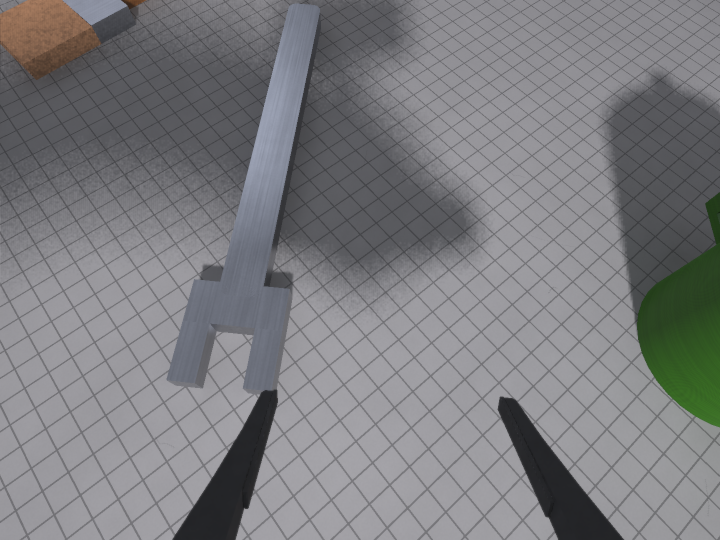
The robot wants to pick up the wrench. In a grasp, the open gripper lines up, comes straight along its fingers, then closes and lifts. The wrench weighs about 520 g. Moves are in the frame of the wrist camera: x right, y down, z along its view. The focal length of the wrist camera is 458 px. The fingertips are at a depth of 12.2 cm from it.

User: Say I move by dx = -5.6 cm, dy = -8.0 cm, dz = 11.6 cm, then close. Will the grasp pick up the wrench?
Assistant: Yes.

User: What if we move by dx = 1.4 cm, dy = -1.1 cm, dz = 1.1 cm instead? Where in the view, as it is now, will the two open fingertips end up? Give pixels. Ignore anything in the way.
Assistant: [333, 347] and [536, 354]

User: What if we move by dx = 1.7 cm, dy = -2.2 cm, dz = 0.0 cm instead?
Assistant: [341, 314] and [562, 321]

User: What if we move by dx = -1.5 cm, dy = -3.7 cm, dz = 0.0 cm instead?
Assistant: [221, 258] and [442, 265]

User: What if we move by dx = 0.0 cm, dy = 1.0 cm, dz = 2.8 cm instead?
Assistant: [293, 402] and [472, 408]
